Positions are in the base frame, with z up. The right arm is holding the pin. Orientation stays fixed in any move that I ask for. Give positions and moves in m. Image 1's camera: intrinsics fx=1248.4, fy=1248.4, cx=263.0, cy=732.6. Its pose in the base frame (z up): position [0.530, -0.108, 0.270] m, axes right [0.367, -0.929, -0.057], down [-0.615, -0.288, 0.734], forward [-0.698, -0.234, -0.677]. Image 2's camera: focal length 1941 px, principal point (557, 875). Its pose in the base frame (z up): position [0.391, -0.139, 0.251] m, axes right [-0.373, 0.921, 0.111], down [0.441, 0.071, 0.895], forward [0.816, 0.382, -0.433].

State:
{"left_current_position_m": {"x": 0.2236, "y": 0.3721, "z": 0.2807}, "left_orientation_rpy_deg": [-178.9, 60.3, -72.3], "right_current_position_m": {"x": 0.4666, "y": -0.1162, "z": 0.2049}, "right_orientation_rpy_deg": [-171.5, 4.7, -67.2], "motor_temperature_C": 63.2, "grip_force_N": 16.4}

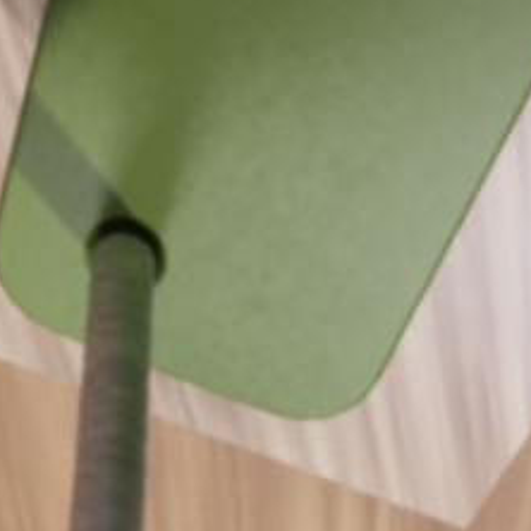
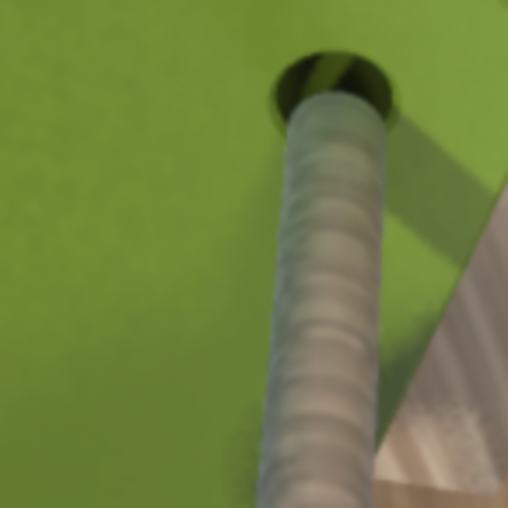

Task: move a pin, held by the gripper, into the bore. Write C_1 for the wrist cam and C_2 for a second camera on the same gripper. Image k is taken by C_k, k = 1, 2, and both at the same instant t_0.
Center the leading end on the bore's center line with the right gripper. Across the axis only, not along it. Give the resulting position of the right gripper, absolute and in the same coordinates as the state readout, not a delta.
{"x": 0.4661, "y": -0.1164, "z": 0.2049}
